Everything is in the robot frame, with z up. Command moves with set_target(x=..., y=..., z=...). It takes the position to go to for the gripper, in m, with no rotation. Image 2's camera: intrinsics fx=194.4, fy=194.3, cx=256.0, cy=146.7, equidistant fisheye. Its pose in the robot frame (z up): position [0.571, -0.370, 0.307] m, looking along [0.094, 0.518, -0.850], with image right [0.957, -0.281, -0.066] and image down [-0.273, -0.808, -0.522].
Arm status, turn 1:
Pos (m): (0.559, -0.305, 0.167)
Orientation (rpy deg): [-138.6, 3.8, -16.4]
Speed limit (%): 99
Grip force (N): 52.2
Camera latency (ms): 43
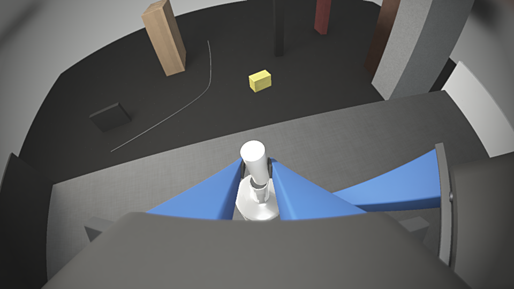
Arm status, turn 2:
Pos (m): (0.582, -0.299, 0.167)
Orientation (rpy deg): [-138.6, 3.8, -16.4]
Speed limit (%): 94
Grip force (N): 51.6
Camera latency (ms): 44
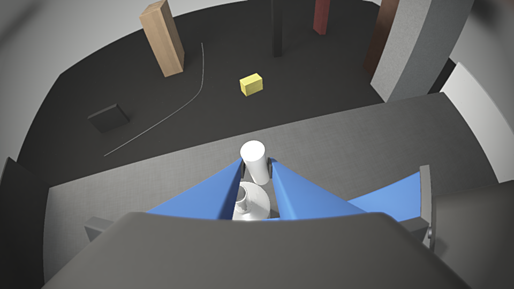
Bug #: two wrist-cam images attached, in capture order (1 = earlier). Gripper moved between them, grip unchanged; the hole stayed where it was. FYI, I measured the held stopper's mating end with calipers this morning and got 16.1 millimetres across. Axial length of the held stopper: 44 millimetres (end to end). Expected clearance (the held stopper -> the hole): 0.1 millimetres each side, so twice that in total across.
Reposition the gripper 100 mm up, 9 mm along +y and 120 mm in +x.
set_target(x=0.702, y=-0.290, z=0.267)
